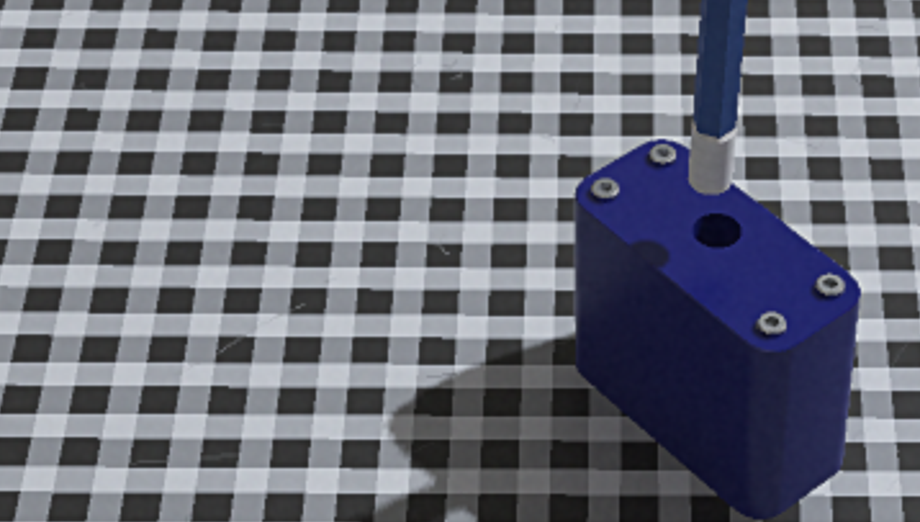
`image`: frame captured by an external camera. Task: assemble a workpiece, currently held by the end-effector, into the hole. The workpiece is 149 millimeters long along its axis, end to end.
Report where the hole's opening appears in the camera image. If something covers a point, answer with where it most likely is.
[717, 230]
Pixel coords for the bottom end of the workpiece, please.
[709, 182]
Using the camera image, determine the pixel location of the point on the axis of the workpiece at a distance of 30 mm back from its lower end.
[719, 58]
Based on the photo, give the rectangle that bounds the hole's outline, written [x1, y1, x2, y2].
[692, 213, 741, 248]
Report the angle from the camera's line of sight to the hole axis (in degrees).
45.0°
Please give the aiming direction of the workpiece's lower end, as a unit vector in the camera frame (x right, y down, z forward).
[-0.04, 0.67, 0.74]
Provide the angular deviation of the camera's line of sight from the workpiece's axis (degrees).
42.1°
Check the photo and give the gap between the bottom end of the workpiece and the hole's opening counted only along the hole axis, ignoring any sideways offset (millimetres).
12.7 mm
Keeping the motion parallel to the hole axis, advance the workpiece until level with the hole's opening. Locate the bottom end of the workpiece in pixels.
[707, 234]
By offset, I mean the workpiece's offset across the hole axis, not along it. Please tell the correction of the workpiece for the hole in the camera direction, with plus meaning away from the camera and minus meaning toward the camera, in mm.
+1.1 mm
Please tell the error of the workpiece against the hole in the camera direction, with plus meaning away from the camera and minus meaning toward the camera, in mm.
-1.1 mm
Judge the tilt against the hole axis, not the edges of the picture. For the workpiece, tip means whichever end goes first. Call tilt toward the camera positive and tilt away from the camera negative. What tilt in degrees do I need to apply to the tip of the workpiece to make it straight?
+4.0°
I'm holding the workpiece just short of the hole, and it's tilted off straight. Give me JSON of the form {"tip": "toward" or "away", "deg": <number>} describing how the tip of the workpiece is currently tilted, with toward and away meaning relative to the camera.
{"tip": "away", "deg": 4.0}
